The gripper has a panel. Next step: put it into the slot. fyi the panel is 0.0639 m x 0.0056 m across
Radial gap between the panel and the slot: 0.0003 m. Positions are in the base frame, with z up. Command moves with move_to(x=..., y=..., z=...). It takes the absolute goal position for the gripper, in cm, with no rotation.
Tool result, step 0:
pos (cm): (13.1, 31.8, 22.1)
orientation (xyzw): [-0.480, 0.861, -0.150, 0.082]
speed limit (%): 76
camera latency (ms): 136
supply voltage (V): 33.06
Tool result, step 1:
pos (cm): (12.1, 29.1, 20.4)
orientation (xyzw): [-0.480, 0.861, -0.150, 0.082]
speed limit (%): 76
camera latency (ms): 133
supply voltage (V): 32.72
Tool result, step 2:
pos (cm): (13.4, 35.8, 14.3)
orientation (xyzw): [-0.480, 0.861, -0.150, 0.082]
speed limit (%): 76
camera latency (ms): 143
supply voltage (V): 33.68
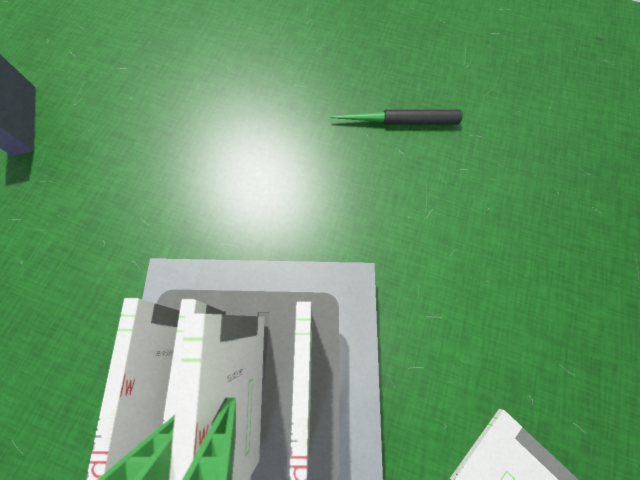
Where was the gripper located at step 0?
(13.1, 31.8, 22.1)
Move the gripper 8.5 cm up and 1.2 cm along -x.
move_to(x=12.2, y=35.8, z=22.8)
